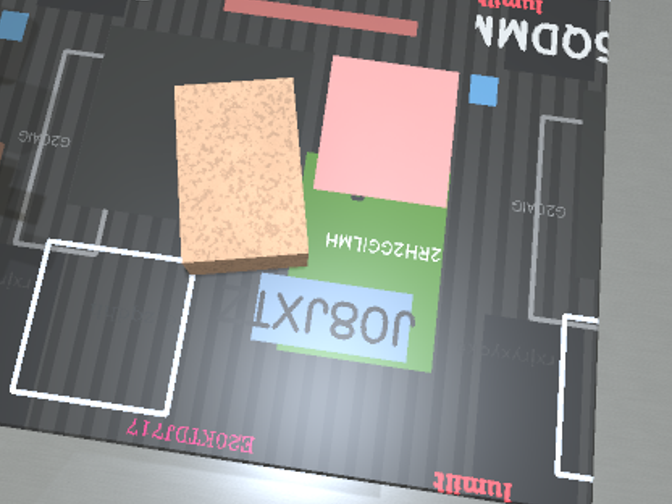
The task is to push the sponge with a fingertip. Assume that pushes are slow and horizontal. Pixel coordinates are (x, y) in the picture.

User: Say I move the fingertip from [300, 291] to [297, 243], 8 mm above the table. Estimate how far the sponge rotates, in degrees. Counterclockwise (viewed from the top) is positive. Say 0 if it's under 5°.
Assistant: 8
